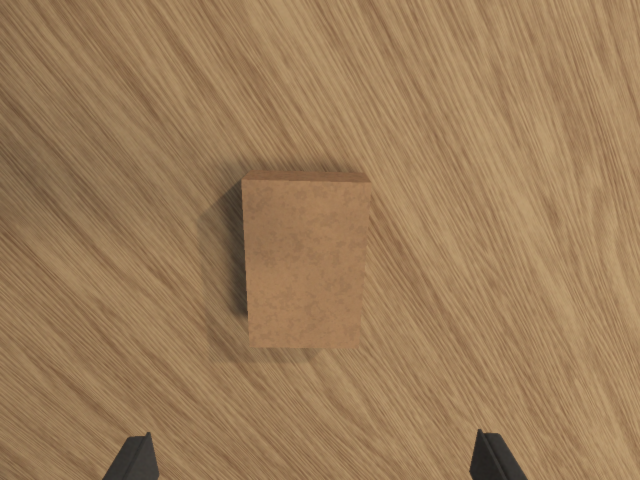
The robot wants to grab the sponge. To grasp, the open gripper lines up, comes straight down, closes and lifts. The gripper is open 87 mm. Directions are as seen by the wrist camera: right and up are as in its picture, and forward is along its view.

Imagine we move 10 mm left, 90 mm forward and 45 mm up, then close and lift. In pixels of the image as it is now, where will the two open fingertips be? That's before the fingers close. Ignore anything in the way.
[215, 265] and [381, 264]

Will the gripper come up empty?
Yes.
